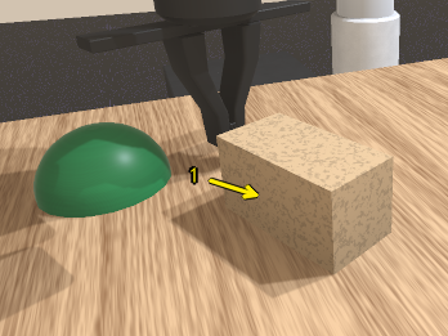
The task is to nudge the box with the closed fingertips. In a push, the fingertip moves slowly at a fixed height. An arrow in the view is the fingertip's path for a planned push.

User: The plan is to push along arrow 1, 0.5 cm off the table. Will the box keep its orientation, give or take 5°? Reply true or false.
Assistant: true
